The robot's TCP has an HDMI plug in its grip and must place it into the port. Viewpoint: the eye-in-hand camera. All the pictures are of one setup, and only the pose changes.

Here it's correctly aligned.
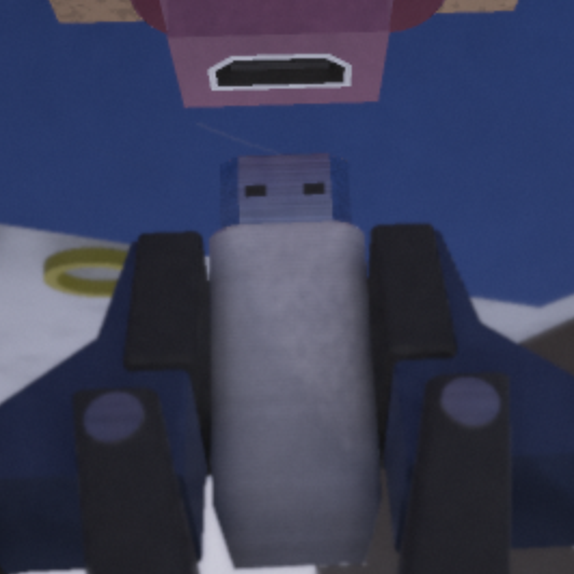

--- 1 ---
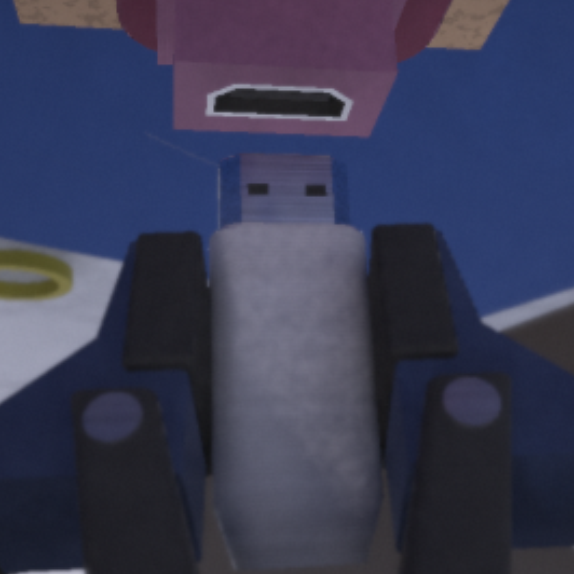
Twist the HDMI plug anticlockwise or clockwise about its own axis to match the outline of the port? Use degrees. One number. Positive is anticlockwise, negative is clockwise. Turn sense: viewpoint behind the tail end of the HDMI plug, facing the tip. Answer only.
0.0
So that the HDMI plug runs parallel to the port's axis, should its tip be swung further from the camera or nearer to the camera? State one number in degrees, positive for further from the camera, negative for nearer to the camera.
0.3
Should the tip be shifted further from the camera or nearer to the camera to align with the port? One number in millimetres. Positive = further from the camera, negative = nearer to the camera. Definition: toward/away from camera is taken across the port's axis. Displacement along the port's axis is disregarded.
0.0
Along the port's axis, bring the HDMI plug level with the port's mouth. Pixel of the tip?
x=280, y=102

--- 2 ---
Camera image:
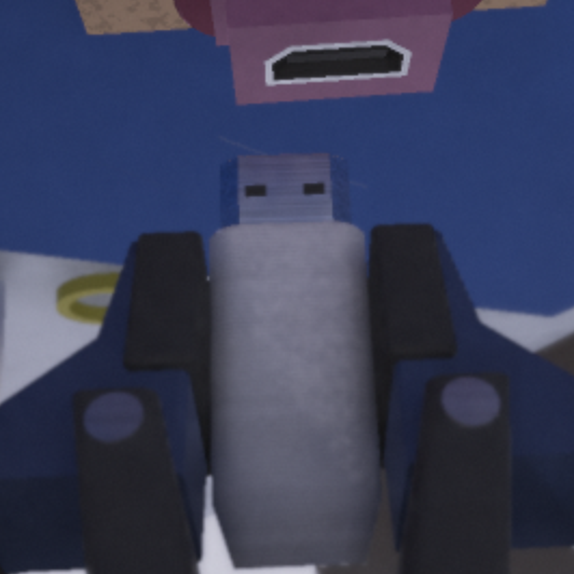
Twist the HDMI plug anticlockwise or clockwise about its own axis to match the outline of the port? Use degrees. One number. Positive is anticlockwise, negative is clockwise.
-0.3
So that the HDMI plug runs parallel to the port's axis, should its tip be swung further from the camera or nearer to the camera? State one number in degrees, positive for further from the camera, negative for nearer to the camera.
1.9
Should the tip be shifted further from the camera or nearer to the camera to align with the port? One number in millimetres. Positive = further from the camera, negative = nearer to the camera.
-2.2
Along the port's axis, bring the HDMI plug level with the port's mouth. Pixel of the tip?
x=276, y=80

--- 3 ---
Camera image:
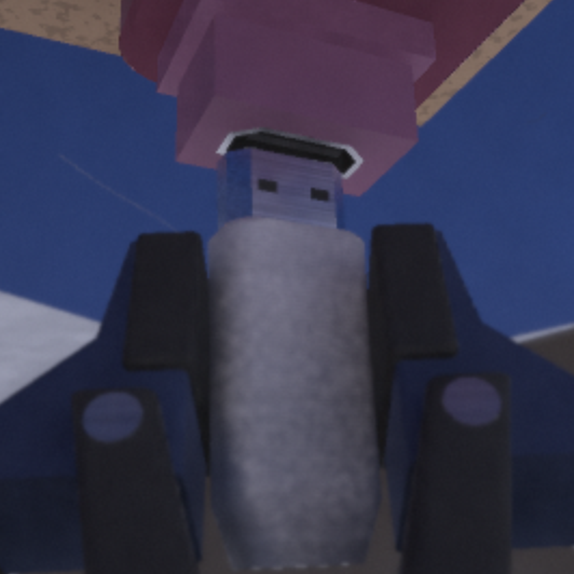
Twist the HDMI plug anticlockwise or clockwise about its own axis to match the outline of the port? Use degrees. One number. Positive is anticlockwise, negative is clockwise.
2.5
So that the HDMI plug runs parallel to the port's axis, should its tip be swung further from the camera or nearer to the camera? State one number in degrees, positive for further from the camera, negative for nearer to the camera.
2.6
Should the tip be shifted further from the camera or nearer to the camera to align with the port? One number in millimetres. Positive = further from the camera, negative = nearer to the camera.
1.1
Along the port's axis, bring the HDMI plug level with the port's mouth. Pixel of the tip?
x=283, y=146
